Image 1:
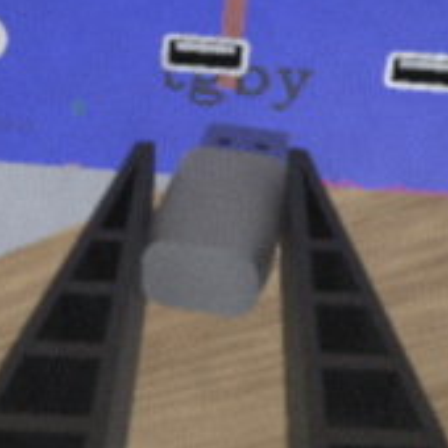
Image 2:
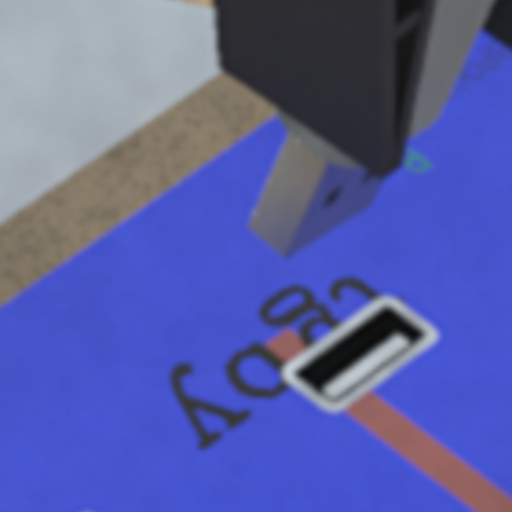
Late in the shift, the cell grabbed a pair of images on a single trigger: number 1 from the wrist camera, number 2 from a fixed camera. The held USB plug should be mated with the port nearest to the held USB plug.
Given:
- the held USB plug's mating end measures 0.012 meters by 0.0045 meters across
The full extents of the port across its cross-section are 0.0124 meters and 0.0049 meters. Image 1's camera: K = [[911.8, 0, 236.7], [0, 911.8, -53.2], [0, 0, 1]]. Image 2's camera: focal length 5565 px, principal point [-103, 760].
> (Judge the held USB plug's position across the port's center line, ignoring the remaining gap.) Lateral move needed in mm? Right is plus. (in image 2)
6 mm

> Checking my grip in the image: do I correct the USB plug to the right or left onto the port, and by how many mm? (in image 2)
Right, 6 mm

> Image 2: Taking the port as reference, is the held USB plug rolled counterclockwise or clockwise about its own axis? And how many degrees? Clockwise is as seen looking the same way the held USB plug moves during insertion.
counterclockwise, 2.1 degrees

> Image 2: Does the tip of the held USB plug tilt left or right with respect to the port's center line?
left

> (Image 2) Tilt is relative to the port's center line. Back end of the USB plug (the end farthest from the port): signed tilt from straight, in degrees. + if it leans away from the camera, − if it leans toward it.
5.0°

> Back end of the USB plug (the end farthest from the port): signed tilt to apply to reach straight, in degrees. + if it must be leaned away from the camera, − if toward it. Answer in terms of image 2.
-5.0°

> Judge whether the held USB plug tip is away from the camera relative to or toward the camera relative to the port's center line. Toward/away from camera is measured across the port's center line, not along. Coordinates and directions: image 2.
toward

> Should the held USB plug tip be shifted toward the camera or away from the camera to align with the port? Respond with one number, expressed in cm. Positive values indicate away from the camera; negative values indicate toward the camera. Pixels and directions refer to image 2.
0.5

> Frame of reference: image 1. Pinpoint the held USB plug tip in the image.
[248, 140]

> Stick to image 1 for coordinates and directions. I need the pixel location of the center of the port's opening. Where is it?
[205, 54]

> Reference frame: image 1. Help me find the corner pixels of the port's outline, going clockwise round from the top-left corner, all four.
[168, 38], [243, 44], [241, 70], [167, 64]

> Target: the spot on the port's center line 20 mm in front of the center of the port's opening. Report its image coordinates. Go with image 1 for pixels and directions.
[199, 120]

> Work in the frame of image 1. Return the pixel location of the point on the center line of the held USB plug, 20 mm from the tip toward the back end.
[222, 212]

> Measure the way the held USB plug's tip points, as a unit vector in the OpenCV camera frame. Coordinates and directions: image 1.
[0.17, -0.25, 0.95]

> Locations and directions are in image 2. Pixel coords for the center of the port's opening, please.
[360, 354]

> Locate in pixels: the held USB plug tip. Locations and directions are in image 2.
[309, 217]

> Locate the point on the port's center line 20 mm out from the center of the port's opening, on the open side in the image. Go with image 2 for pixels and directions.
[392, 192]

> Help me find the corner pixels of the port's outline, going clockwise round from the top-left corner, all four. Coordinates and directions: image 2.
[290, 373], [387, 303], [428, 334], [332, 405]

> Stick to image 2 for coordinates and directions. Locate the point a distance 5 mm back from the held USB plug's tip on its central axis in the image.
[328, 174]

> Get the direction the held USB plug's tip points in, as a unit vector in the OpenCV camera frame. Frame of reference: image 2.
[-0.26, 0.63, 0.73]

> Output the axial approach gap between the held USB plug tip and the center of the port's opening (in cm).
2.0 cm

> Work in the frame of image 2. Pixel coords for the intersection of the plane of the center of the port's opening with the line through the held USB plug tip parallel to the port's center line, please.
[279, 380]

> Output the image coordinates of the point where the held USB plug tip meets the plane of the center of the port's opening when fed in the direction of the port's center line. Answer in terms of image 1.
[248, 71]
